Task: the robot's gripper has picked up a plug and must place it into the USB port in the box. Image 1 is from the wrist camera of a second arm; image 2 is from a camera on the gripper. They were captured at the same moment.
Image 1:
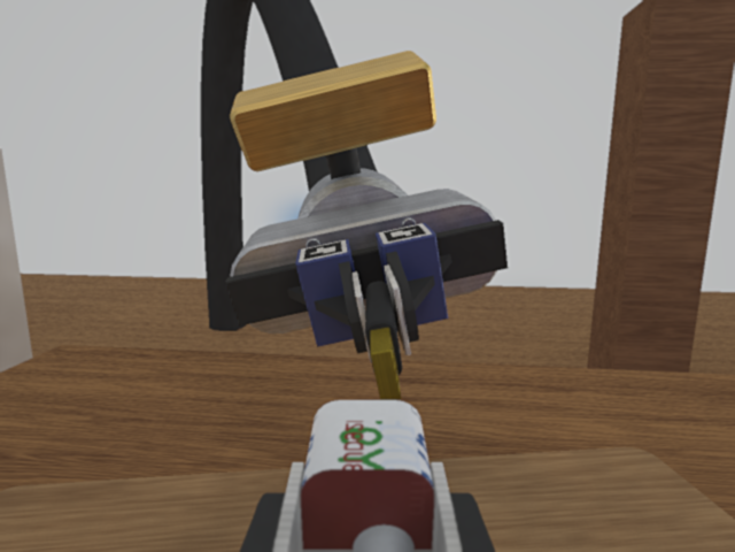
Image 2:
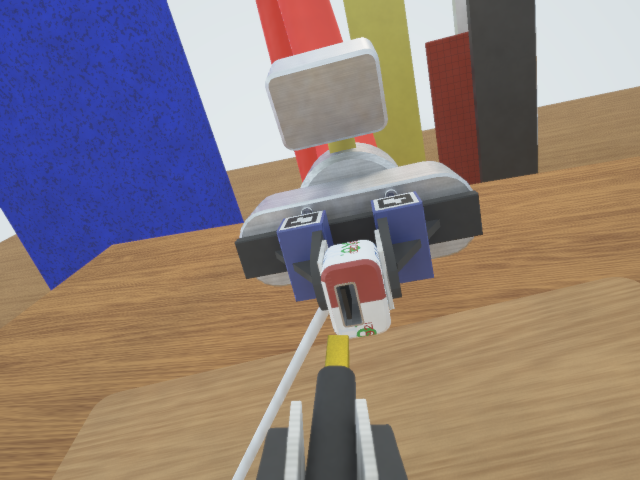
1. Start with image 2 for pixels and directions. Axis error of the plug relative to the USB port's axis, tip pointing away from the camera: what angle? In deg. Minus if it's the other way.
0

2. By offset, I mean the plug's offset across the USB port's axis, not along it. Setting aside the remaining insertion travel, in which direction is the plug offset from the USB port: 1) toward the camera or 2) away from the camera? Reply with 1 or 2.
1

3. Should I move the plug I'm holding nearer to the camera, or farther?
I should move it farther.

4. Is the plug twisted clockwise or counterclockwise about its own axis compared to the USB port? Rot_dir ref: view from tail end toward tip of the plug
clockwise

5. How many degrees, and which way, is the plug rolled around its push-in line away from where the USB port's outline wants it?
11° clockwise.

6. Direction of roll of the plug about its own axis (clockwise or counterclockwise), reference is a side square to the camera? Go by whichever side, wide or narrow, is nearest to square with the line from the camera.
counterclockwise

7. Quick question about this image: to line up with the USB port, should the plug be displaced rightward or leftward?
It should be displaced rightward.

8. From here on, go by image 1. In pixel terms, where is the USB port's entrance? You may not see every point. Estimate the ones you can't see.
(380, 463)

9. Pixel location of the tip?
(386, 377)

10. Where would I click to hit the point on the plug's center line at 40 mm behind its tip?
(380, 308)

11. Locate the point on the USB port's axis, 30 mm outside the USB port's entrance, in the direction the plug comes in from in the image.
(376, 371)

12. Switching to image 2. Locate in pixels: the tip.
(338, 358)

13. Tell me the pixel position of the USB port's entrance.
(349, 305)

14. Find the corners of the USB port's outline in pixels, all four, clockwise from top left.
(335, 286), (353, 283), (362, 323), (345, 326)

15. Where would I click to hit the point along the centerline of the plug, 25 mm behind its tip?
(334, 455)

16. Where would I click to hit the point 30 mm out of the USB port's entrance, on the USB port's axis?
(348, 377)

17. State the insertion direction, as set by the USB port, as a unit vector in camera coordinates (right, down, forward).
[0.07, -0.34, 0.94]

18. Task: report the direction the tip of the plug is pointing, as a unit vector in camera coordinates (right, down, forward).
[0.07, -0.34, 0.94]

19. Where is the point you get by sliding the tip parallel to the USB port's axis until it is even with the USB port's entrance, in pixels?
(341, 302)

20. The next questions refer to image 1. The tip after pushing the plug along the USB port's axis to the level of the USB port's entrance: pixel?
(392, 456)
